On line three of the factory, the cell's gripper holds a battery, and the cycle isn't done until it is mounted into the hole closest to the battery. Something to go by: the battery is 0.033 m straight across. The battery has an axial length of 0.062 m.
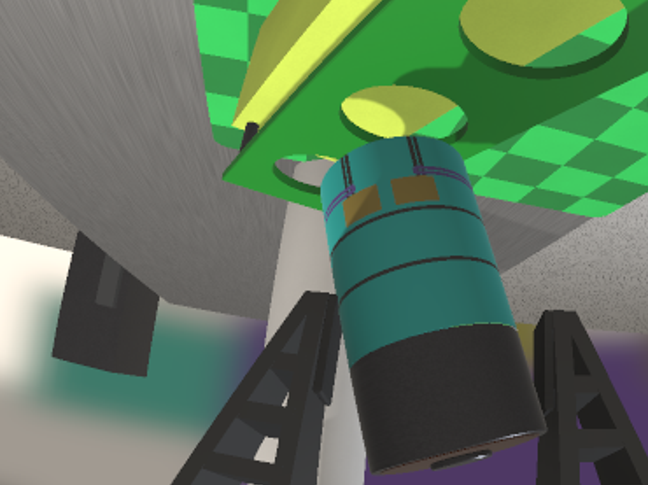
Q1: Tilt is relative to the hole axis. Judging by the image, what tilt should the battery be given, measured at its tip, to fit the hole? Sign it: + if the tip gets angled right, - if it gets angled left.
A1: 16°

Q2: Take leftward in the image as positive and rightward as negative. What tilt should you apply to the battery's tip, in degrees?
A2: -16°

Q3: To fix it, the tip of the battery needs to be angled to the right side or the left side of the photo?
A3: It needs to be angled to the right side.

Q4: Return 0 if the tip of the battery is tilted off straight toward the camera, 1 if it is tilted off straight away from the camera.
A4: 1

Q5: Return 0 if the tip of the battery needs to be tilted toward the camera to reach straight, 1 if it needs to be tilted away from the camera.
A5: 0

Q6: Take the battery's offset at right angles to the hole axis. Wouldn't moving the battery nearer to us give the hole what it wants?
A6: No

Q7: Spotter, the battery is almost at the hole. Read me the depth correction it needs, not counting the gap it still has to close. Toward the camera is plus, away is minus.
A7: -9 mm
